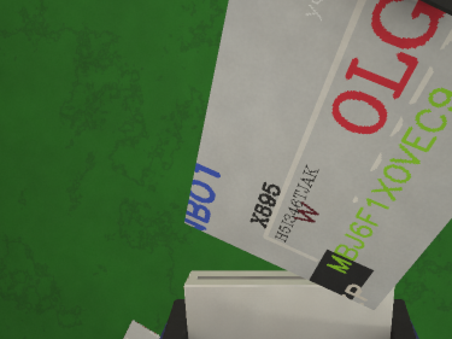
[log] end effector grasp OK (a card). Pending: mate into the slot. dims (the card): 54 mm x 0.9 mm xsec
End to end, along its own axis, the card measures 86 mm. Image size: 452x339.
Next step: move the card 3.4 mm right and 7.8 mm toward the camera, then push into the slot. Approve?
Not yet. That move goes the wrong way. Swing the card's rear end 17 degrees left and 19 degrees away from the camera, pivoting on its tip. Roll it 12 degrees counterclockwise, as seen from its rear end. Shift the card 3.4 mm right and 7.8 mm away from the camera. Then guide it straight in.
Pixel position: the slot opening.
(289, 277)
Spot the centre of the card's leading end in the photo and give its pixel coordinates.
(277, 264)
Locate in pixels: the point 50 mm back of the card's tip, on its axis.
(356, 96)
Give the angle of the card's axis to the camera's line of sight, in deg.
38 degrees
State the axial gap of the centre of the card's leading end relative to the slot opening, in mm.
9.9 mm
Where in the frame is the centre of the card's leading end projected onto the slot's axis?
(289, 247)
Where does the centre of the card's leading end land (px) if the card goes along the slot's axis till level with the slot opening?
(277, 297)
